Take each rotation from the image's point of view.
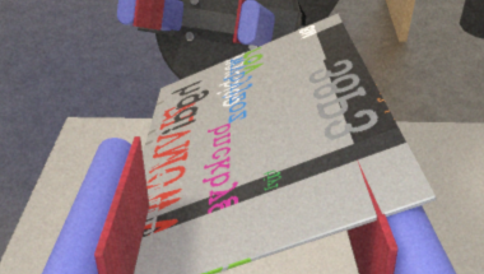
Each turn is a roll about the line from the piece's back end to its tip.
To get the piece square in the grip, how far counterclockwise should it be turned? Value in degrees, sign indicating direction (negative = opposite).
-22
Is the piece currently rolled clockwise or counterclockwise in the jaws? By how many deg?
Counterclockwise, 22 degrees
